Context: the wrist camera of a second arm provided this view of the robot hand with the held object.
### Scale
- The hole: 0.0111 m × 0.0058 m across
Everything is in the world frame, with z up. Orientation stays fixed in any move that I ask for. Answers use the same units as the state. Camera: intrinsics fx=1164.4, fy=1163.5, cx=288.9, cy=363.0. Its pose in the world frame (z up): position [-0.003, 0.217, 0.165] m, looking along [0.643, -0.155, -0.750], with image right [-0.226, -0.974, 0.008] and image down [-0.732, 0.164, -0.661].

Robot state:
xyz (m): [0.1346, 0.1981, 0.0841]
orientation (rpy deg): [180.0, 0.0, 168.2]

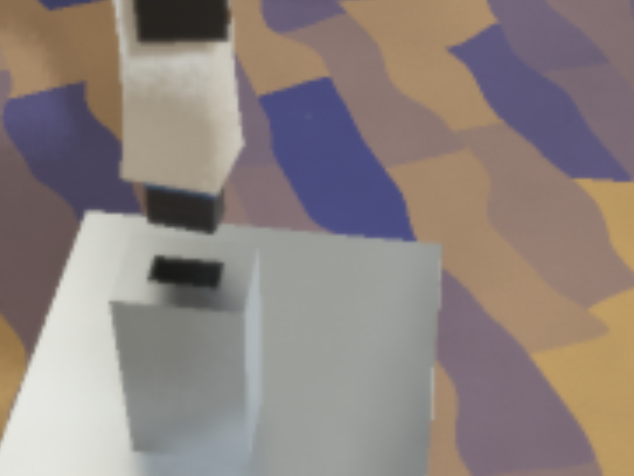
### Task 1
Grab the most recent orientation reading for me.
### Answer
[180.0, 0.0, 168.2]

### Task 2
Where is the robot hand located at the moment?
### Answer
[0.1346, 0.1981, 0.0841]

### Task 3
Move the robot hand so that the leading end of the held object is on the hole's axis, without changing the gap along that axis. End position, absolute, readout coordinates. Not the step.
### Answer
[0.1293, 0.1995, 0.0841]
